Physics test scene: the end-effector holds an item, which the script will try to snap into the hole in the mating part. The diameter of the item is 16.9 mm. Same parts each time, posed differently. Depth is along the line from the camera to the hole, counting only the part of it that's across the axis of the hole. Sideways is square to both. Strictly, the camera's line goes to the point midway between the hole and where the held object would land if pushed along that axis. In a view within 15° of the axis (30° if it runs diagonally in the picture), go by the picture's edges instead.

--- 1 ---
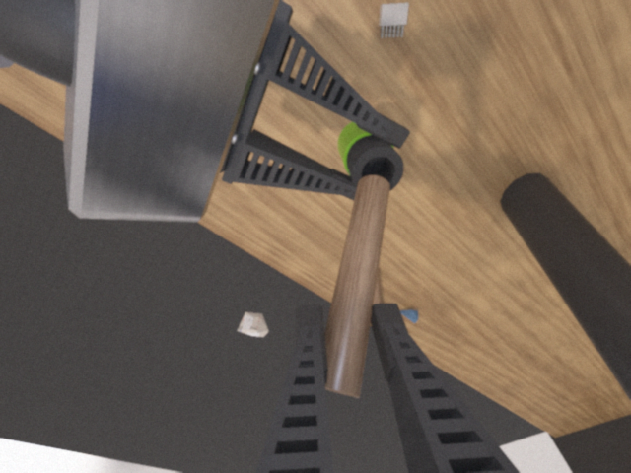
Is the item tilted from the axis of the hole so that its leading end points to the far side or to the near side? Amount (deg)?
Near side, 12 deg

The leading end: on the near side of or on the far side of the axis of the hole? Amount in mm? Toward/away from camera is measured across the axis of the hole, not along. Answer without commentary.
Far side, 3.0 mm

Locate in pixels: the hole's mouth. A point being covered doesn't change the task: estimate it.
(378, 173)

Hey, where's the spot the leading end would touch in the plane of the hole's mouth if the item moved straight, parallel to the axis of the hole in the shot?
(371, 182)

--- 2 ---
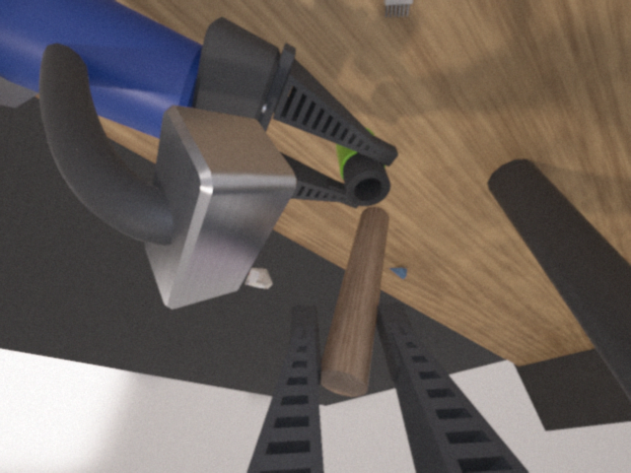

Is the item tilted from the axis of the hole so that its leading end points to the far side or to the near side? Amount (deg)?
Far side, 13 deg

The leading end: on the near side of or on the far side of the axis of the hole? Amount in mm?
Far side, 6.1 mm

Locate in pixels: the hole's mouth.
(368, 190)

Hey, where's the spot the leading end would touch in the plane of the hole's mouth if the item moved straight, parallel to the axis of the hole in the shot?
(368, 197)

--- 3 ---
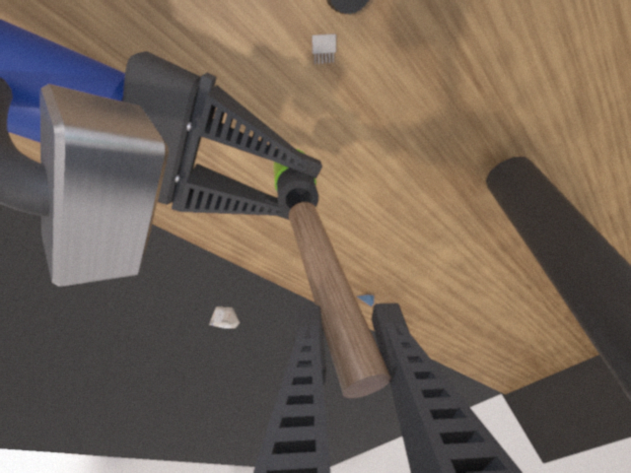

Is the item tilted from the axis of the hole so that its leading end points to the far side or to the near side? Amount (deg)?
Near side, 5 deg

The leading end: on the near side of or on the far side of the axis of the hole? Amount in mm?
Near side, 5.3 mm

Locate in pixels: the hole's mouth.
(298, 199)

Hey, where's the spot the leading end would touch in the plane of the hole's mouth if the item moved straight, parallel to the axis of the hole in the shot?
(298, 192)

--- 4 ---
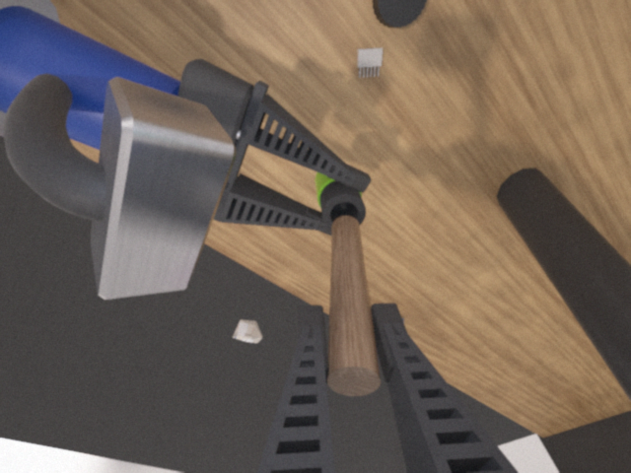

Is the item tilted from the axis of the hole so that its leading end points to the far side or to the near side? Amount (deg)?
Far side, 4 deg

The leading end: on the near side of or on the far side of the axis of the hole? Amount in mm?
Far side, 4.6 mm

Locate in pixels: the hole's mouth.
(344, 214)

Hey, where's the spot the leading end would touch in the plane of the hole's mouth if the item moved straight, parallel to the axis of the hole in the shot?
(343, 221)

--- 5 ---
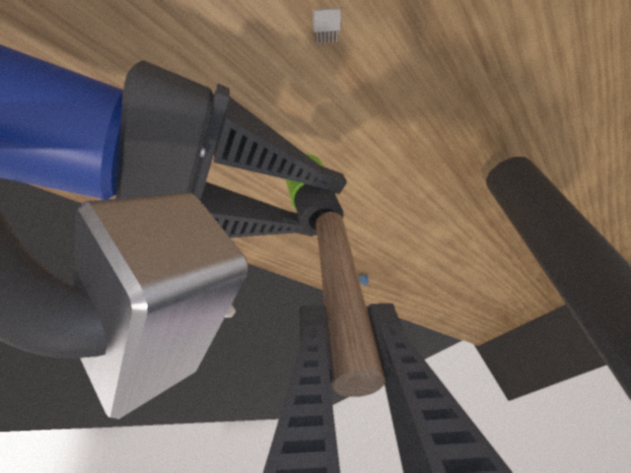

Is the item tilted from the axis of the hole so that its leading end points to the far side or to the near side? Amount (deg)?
Far side, 13 deg

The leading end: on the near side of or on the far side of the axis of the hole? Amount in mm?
Far side, 1.4 mm

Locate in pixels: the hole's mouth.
(322, 219)

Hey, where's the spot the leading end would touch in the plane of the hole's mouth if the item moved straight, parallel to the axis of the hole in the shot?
(327, 219)

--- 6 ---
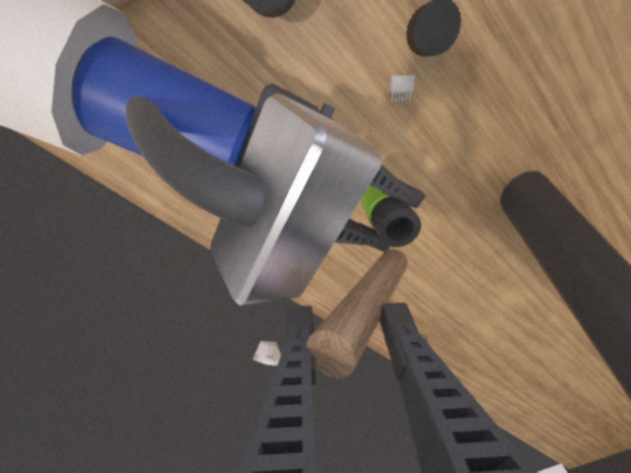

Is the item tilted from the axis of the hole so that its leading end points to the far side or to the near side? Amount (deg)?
Far side, 29 deg

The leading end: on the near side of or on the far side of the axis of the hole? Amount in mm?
Far side, 9.1 mm

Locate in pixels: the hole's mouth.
(400, 229)

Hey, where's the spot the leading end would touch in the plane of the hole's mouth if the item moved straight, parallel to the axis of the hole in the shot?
(387, 249)

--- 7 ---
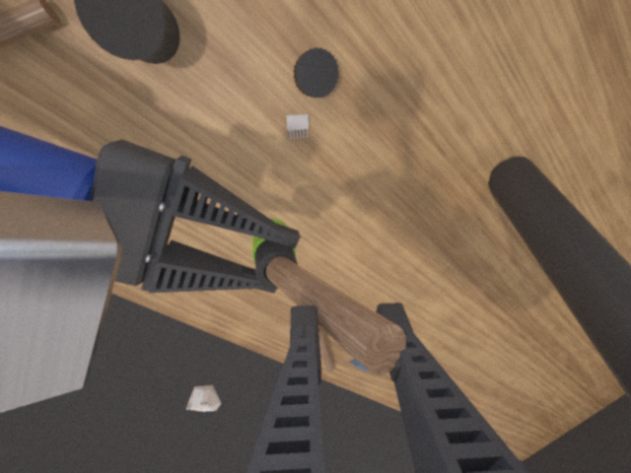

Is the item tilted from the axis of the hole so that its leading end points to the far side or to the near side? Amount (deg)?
Far side, 13 deg

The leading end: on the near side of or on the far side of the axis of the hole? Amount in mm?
Near side, 4.7 mm

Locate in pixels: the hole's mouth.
(277, 271)

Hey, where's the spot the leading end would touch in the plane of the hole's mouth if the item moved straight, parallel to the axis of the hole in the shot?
(278, 265)

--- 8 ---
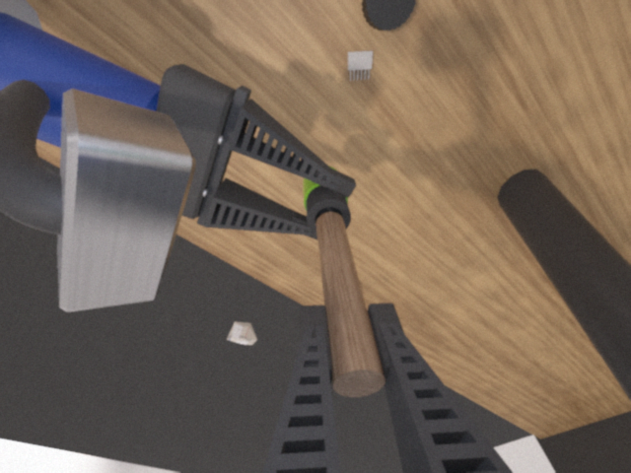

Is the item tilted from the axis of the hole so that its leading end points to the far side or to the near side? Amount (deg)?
0 deg

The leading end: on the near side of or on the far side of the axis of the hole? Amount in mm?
0.0 mm

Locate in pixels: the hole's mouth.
(329, 219)

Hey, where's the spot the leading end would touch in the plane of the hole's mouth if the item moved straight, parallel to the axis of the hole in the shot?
(329, 219)
